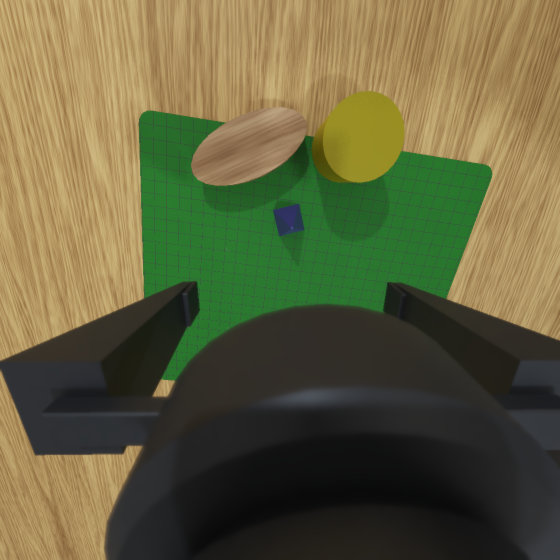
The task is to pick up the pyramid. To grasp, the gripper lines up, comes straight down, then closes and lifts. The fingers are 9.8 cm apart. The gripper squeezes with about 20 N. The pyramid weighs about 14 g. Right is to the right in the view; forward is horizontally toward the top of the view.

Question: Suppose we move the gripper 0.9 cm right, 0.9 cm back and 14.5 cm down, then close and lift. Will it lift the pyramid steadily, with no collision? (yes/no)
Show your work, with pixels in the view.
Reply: Open fingertips: (244, 248) and (338, 249)
Their height above the table: 1.9 cm
Way in: clear.
Between the pads: nothing. They close 0.7 cm to the side of it.
Answer: no
